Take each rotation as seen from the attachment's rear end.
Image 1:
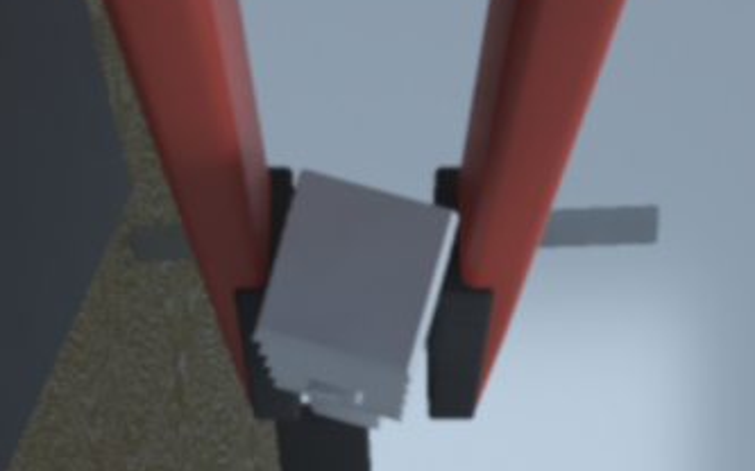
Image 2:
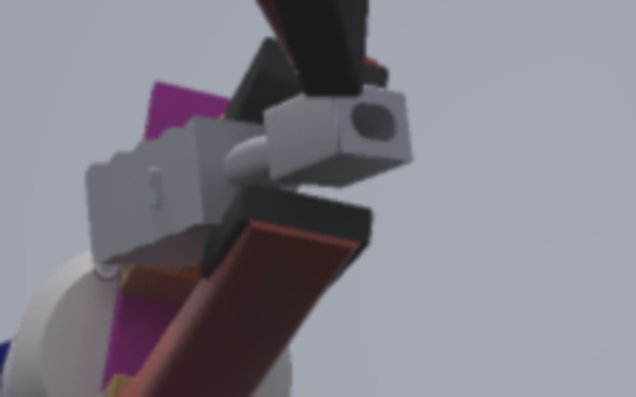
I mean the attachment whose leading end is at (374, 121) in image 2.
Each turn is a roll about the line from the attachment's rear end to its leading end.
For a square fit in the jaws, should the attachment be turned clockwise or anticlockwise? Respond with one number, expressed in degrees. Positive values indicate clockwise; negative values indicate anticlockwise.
-16

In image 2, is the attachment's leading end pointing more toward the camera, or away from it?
toward
